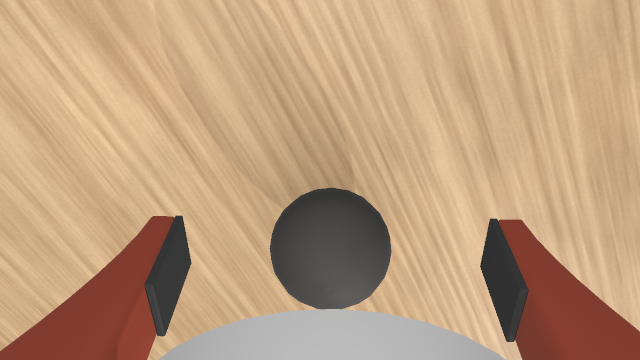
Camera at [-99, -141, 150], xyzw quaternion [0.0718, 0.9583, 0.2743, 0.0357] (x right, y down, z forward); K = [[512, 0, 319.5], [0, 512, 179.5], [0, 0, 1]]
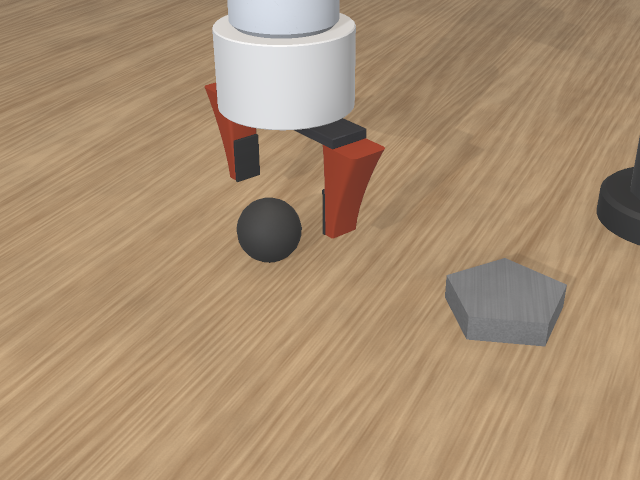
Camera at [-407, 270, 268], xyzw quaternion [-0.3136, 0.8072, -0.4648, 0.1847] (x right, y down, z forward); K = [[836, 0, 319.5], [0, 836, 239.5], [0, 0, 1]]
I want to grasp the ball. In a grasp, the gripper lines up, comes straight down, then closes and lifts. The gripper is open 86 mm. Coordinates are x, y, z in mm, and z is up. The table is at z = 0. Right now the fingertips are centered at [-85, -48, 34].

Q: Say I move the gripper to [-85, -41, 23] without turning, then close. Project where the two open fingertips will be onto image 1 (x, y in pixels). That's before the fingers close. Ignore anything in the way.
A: [202, 233] and [475, 236]

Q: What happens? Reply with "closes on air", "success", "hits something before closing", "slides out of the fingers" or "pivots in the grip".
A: success
